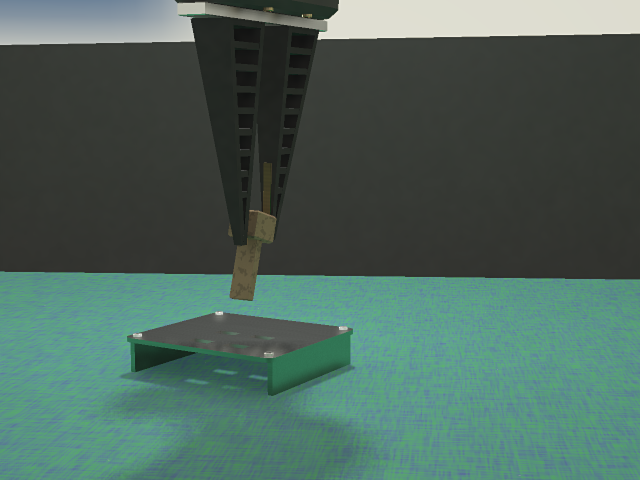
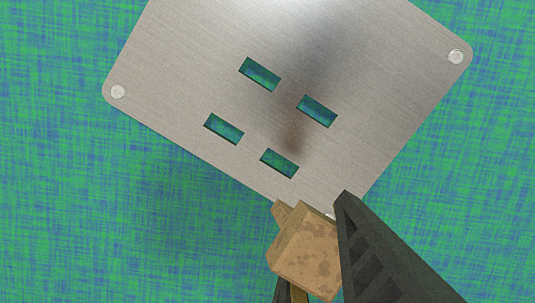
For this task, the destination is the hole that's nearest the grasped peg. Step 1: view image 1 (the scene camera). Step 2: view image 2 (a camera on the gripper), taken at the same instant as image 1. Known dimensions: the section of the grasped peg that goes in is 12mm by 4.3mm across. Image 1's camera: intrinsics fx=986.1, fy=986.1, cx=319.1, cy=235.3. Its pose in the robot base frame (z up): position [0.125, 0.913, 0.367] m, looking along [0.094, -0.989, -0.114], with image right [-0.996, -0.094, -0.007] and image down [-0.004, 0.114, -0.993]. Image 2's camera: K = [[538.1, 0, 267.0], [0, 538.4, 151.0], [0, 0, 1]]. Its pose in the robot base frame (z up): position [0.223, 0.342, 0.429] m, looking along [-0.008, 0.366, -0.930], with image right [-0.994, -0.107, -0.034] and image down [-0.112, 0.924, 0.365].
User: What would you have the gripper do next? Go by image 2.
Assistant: Tilt the grasped peg's rear end 9 degrees left and 14 degrees farther from the camera, pivoting on its tip. Move the grasped peg 3.5 mm left and 6.3 mm closer to the camera. Then slide it straight in.
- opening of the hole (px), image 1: (235, 345)
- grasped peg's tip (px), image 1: (240, 299)
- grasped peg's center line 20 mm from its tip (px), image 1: (246, 261)
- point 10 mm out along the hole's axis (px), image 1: (235, 327)
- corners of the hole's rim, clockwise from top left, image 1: (221, 345), (228, 343), (249, 346), (242, 348)
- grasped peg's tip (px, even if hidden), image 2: (289, 213)
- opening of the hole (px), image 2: (279, 163)
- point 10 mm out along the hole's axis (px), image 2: (279, 175)
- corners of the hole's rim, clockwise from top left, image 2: (267, 147), (300, 167), (290, 179), (258, 160)
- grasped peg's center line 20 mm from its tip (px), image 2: (300, 230)
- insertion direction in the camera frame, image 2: [0.03, -0.36, 0.93]
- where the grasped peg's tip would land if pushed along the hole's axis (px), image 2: (289, 179)
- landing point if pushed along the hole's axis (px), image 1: (241, 348)
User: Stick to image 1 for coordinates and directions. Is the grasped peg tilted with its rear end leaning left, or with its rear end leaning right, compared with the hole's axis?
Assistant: right
